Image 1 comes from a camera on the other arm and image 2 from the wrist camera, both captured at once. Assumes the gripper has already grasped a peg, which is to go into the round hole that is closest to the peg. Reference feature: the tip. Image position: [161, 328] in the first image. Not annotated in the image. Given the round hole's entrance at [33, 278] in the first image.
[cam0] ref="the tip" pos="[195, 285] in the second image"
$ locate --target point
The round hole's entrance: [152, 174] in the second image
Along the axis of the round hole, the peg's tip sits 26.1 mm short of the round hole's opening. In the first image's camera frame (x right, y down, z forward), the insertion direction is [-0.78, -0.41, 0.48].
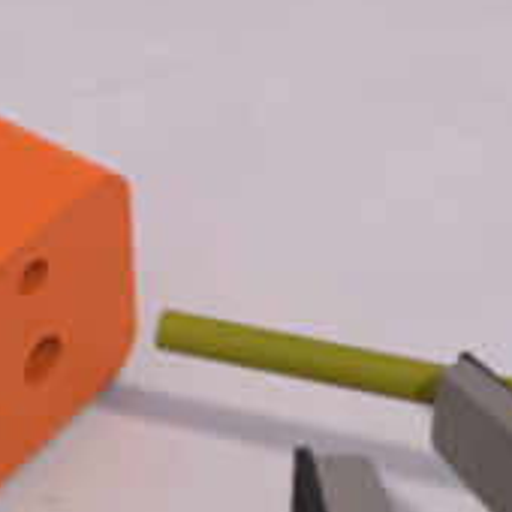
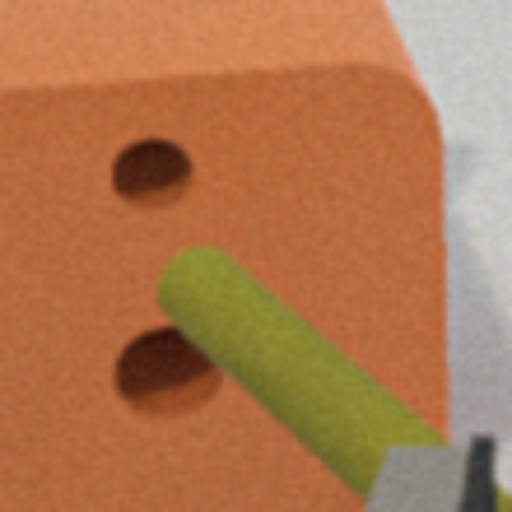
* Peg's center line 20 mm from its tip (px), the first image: [282, 353]
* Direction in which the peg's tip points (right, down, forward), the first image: [-0.94, -0.18, 0.27]
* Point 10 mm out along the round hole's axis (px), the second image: [160, 223]
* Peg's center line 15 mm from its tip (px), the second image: [283, 363]
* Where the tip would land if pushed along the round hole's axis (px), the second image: [171, 151]
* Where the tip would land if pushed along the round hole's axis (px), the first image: [40, 263]
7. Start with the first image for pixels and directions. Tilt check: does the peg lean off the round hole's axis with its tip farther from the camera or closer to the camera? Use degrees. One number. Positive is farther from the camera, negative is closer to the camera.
-12
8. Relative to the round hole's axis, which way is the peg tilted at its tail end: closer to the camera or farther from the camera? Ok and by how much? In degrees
12° farther
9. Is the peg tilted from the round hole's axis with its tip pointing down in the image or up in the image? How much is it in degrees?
17° down
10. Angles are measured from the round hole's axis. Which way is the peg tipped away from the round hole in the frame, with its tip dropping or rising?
dropping
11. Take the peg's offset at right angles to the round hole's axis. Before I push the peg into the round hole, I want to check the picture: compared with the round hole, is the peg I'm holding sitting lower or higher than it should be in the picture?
higher
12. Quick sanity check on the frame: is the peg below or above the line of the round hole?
Above
